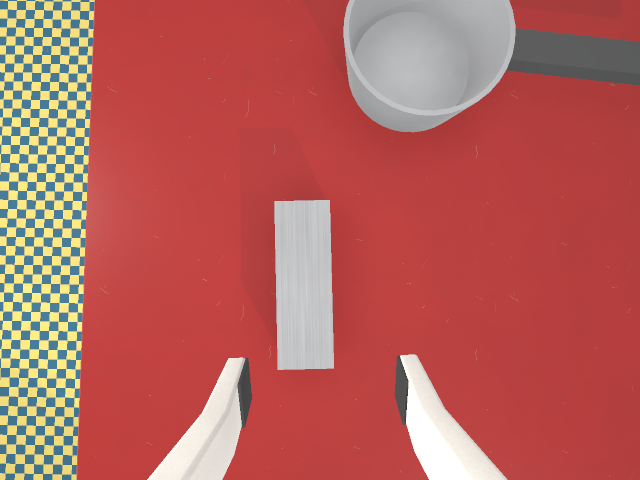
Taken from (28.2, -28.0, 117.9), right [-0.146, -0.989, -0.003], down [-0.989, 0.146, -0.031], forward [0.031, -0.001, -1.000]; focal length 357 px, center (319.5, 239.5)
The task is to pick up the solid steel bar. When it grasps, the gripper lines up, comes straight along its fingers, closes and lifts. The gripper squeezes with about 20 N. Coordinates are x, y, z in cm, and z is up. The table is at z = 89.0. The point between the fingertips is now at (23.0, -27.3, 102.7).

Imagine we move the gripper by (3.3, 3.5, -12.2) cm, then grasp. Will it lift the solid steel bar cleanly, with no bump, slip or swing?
No.

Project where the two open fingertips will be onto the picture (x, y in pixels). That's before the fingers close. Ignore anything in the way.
(231, 285) and (310, 283)

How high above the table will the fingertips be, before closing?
1.5 cm
